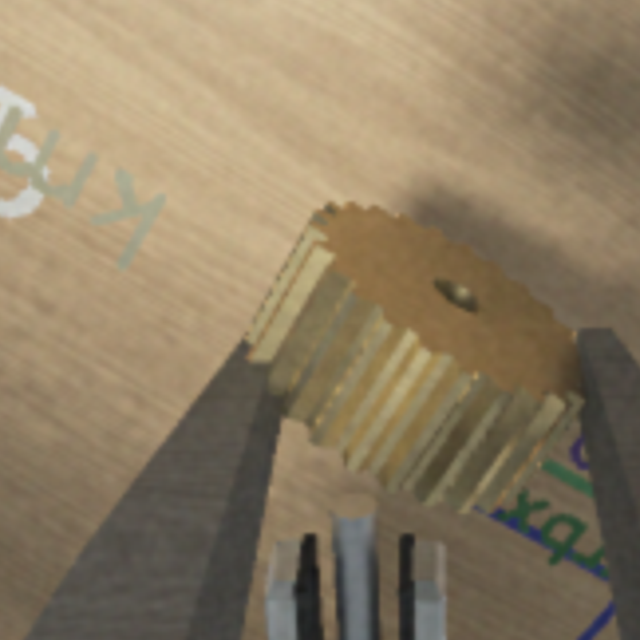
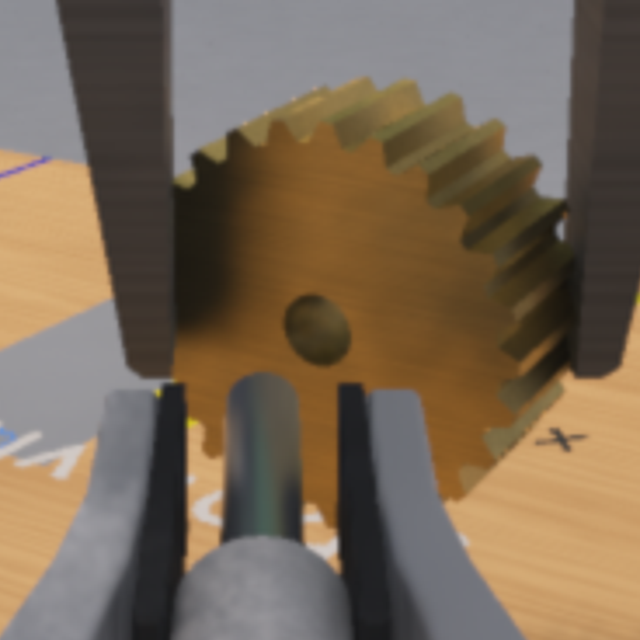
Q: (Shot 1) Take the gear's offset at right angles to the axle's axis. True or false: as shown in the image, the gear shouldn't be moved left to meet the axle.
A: False
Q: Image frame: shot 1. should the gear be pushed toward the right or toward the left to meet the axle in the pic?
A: toward the left
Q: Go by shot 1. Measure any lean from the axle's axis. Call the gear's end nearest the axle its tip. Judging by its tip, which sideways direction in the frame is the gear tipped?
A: Left
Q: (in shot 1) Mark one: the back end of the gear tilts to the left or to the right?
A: right
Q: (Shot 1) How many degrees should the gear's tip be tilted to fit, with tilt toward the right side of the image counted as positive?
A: 30°
